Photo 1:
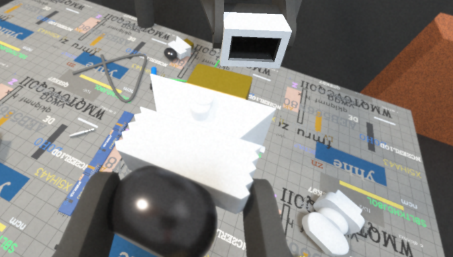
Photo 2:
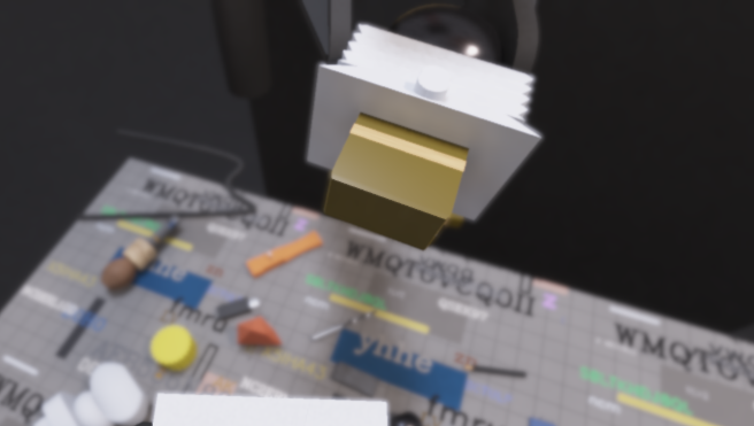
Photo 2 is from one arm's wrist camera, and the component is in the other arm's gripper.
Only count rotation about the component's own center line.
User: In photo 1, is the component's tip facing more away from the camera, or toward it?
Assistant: Away

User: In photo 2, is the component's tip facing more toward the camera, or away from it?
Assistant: Toward

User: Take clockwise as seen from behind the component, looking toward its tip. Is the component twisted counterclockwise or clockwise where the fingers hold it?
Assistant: Counterclockwise
